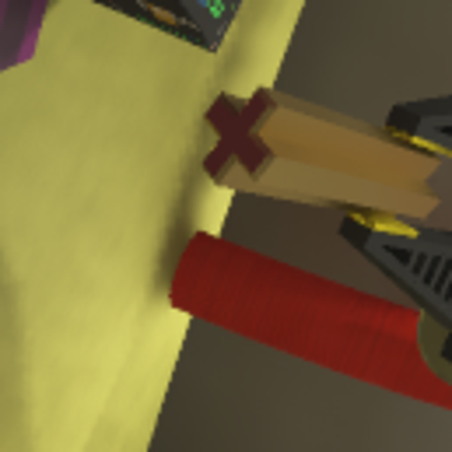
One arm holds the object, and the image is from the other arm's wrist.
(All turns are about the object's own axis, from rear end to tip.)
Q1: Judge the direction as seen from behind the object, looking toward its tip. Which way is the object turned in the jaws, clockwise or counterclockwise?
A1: Counterclockwise
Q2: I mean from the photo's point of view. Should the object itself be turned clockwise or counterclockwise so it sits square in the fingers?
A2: Counterclockwise
